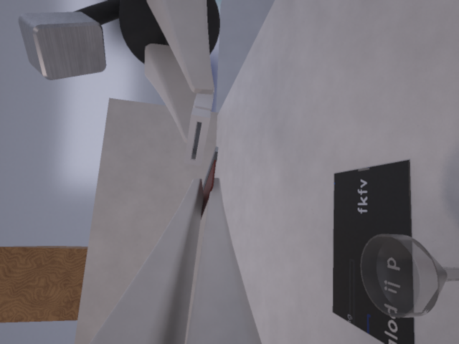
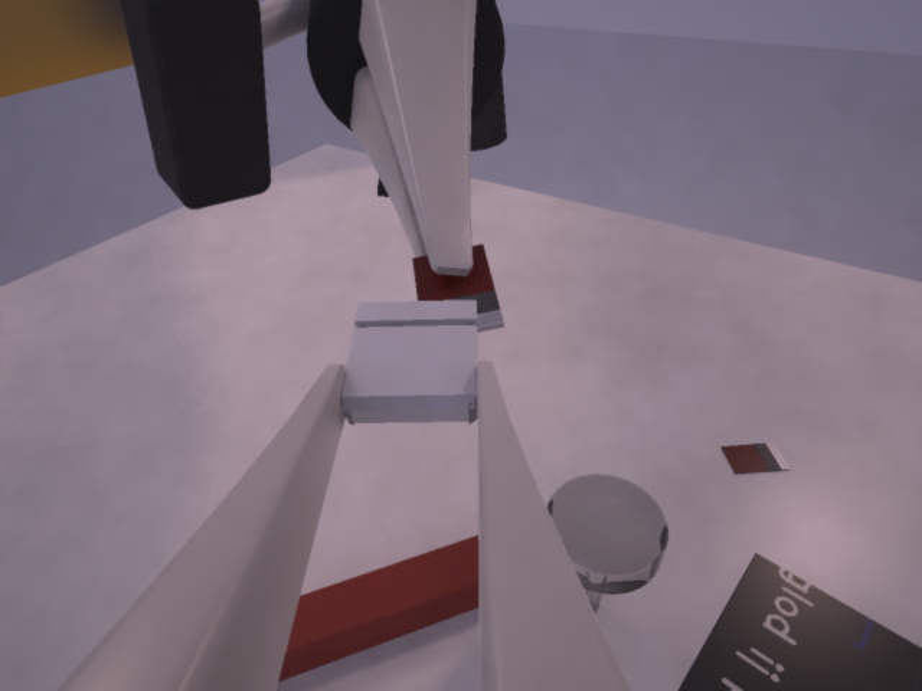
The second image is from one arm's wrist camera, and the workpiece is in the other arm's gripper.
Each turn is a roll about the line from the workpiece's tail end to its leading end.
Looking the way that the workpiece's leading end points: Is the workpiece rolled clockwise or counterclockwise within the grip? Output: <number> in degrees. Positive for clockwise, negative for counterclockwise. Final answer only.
+22
